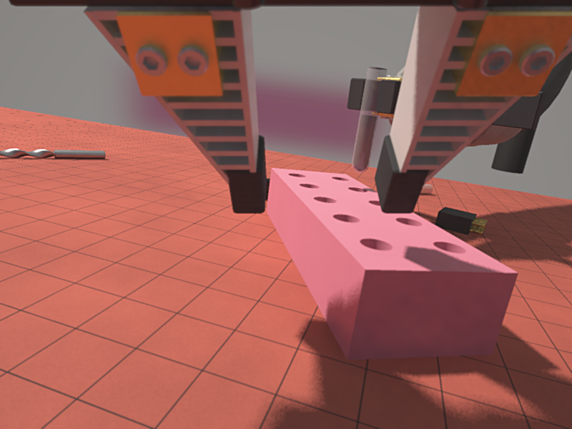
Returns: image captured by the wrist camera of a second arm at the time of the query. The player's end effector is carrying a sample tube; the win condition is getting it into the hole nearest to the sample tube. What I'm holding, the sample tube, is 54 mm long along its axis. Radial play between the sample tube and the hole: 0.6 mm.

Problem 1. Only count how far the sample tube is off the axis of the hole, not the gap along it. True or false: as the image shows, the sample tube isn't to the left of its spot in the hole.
False
